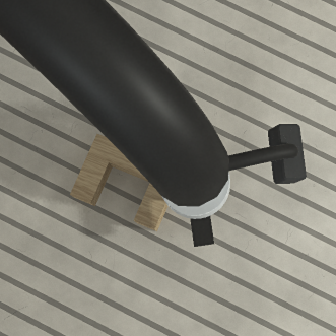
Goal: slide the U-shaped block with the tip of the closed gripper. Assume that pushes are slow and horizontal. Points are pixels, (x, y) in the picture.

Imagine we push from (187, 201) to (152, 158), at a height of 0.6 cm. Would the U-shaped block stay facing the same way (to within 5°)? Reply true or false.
false
